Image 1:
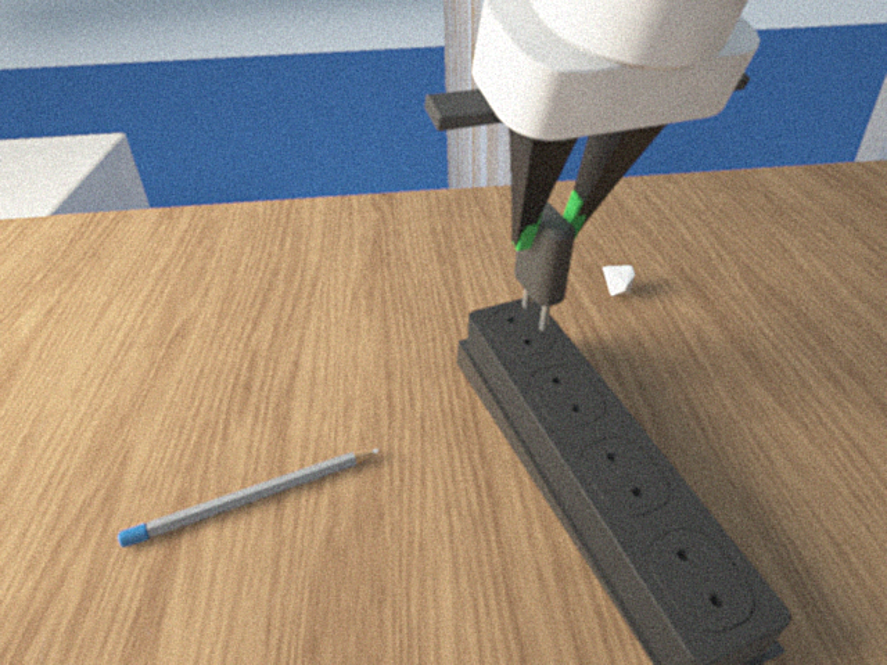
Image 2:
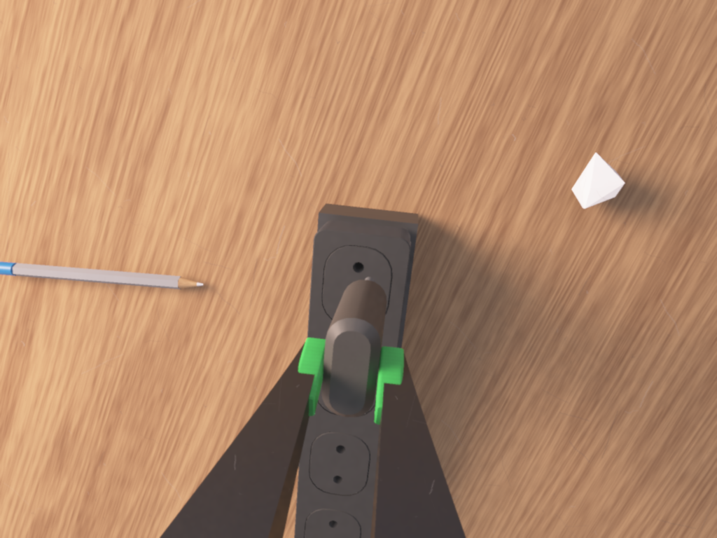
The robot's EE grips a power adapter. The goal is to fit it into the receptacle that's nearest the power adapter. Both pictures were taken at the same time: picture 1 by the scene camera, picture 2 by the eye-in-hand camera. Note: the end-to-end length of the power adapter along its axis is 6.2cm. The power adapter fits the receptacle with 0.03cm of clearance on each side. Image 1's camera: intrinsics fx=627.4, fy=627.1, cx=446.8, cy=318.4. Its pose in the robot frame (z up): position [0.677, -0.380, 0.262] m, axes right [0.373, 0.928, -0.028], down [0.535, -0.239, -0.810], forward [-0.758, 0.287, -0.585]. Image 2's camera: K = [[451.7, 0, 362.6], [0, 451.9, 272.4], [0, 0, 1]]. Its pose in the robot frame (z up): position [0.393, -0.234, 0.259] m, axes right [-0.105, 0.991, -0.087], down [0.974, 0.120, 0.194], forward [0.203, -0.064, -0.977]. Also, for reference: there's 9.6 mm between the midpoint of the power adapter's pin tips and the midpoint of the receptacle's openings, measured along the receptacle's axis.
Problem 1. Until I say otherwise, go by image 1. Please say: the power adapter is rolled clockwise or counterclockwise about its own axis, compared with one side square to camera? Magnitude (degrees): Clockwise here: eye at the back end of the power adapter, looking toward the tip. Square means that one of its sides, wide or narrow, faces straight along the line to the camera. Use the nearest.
counterclockwise, 33°

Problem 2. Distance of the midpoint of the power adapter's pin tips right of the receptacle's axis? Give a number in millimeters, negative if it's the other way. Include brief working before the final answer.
Tip at [534, 317], receptacle at [520, 330]
Gap along the axis ≈ 9.6 mm
Pushed straight in, it lands at [532, 331]
Its miss has a component of 12.5 px right
Scale that way ≈ 1.89 px/mm
Offset = 12.5 / 1.89 = 6.6 mm
Answer: 6.6
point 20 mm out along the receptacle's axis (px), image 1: [523, 301]
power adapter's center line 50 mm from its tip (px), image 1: [545, 237]
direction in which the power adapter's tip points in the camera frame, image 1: [-0.01, 0.75, 0.66]
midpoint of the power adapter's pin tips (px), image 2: [367, 302]
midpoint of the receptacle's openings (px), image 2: [356, 287]
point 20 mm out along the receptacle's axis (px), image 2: [351, 302]
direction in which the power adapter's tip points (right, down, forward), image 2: [0.10, -0.29, 0.95]
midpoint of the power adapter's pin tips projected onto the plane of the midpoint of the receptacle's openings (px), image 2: [369, 294]

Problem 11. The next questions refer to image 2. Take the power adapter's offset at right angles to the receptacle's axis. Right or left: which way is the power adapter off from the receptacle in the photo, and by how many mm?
Right, 6.5 mm
